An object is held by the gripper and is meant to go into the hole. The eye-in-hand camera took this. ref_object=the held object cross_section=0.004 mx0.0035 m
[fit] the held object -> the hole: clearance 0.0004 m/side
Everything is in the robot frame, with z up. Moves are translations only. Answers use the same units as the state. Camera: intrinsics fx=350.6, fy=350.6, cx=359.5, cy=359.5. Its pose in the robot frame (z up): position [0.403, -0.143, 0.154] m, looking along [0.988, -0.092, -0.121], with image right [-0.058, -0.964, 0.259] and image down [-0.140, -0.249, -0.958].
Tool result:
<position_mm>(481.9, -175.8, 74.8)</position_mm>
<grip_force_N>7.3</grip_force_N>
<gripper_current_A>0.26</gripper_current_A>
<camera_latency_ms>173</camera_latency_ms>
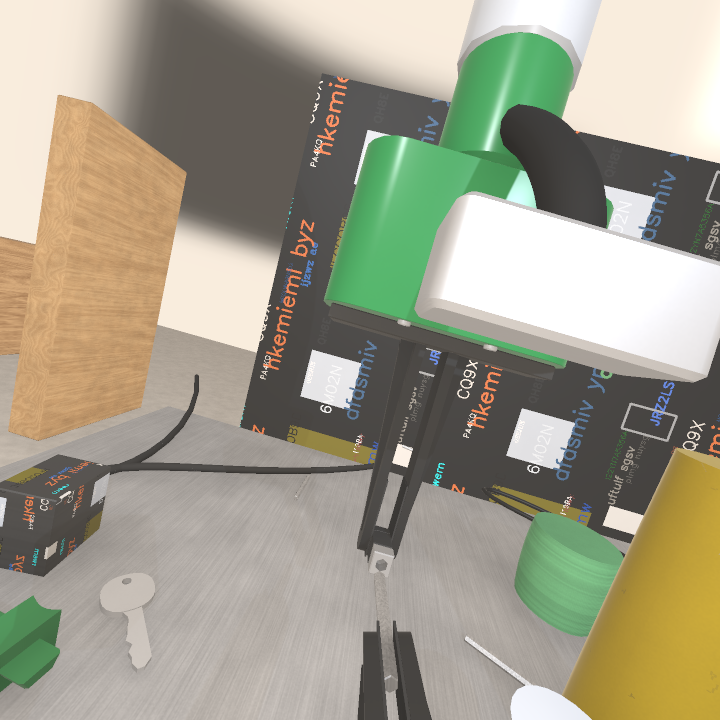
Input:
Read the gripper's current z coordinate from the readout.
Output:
74.8 mm
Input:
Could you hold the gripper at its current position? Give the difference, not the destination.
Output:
(0.0, 0.0, 0.0)
